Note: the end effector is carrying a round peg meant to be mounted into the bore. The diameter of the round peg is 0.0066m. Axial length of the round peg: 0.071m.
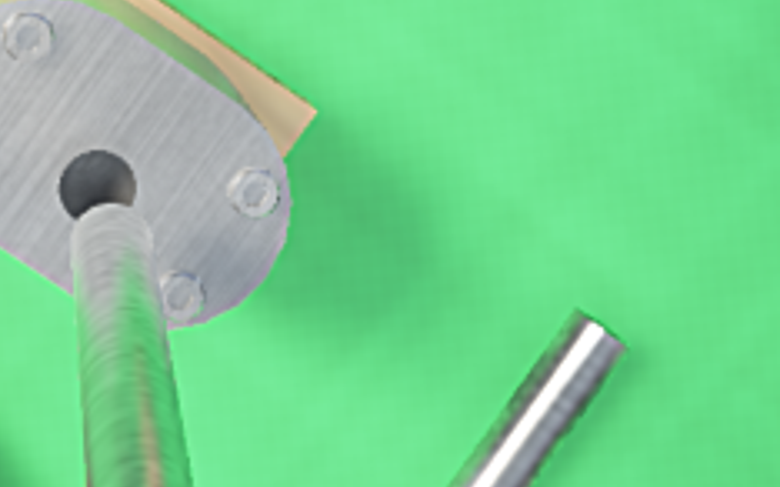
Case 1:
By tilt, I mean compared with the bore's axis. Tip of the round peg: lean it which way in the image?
Left

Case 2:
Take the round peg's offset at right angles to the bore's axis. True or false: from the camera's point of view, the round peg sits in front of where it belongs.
False

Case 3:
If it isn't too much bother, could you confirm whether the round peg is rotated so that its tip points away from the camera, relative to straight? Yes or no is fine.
No

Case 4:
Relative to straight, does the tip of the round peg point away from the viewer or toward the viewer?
toward

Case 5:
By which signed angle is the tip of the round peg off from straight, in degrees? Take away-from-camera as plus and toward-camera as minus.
-3°
